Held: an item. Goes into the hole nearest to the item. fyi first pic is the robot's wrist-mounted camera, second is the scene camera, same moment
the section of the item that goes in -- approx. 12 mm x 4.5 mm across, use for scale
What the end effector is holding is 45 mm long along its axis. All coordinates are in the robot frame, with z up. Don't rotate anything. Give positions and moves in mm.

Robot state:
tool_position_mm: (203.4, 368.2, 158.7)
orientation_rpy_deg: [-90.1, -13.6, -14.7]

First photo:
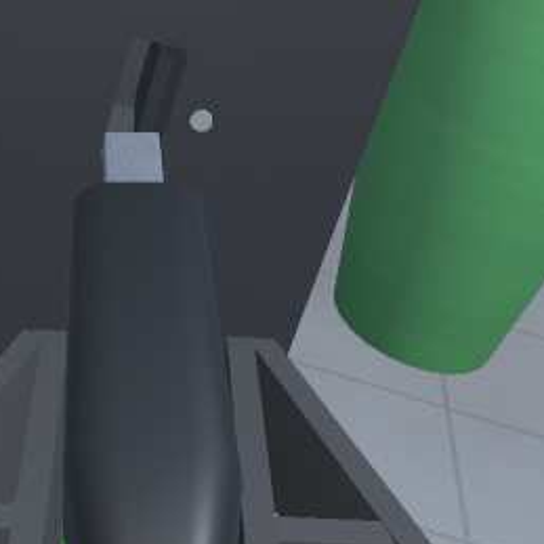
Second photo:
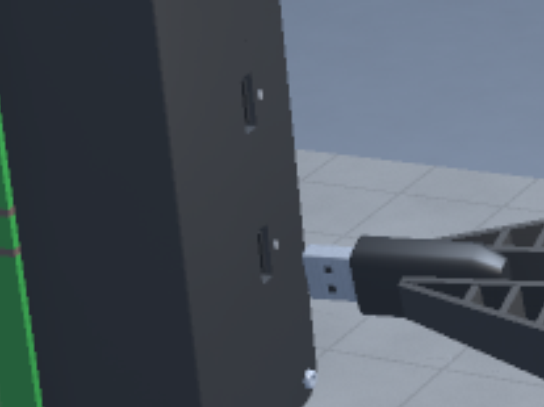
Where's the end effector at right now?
(203.4, 368.2, 158.7)
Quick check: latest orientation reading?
[-90.1, -13.6, -14.7]
